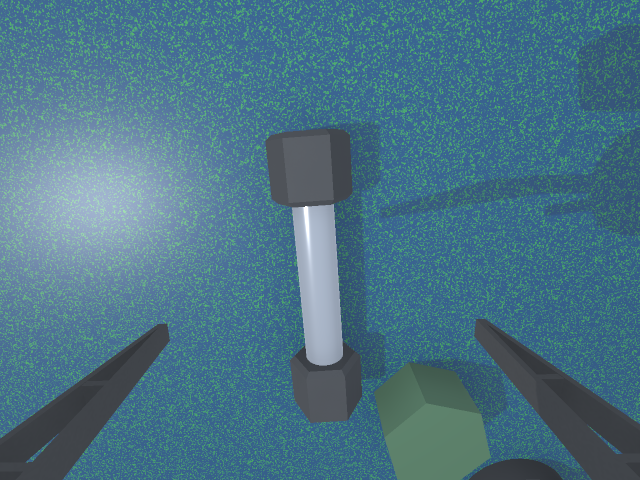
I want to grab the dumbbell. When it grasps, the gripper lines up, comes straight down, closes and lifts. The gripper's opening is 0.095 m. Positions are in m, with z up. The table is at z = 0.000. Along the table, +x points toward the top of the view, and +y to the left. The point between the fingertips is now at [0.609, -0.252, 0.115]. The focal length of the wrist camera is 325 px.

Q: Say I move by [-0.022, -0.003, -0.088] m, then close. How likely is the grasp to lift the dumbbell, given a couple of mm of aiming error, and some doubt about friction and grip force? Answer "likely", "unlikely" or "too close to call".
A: too close to call

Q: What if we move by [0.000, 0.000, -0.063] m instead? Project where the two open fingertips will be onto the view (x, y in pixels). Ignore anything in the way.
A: [225, 264] and [416, 261]

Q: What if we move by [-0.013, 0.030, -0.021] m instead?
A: [117, 334] and [366, 330]

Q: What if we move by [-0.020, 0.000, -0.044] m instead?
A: [216, 319] and [425, 316]
